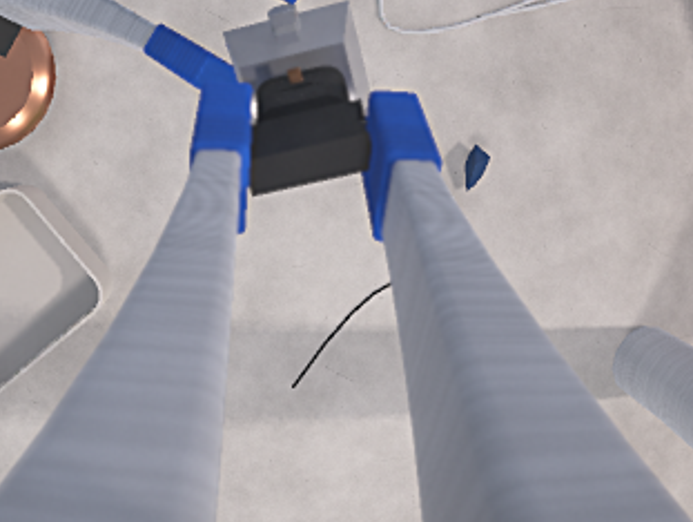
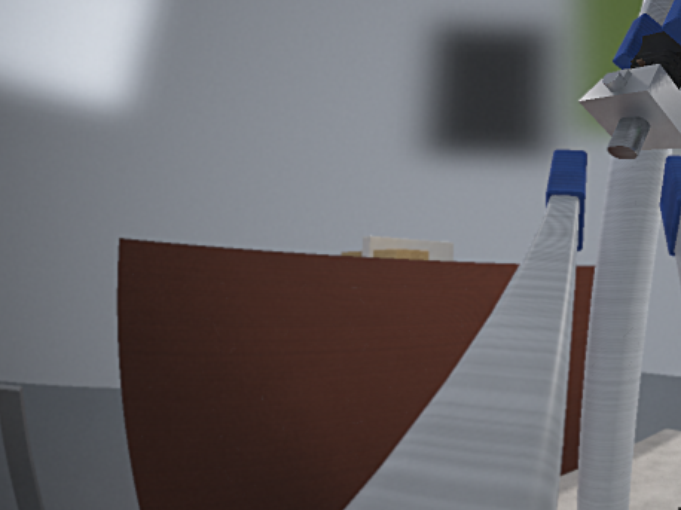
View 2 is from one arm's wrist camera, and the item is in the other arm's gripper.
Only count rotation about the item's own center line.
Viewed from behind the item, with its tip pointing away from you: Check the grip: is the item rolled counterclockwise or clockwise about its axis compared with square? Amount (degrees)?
Counterclockwise, 18.3°
